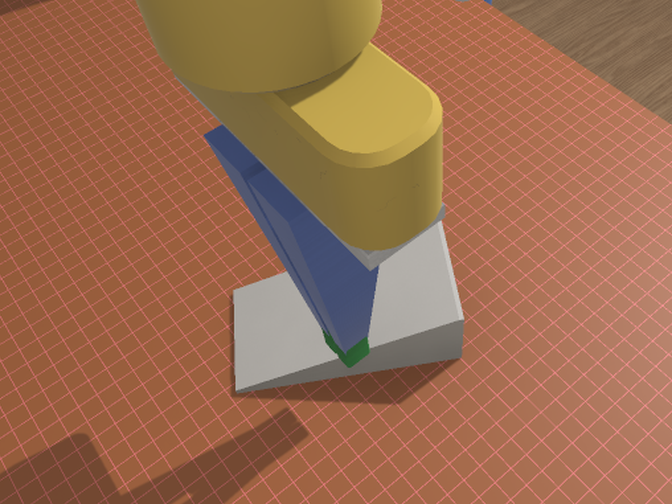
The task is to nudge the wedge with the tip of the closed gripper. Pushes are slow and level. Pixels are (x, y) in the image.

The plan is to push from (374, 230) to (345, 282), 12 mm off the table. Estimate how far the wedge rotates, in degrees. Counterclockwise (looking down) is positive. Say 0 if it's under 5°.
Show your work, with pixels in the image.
In the image, it goes mostly down.
The center of mass is at (372, 306).
The push's line passes left of the center of mass.
Pushing down, left of the center of mass, turns it counterclockwise.
Answer: 25
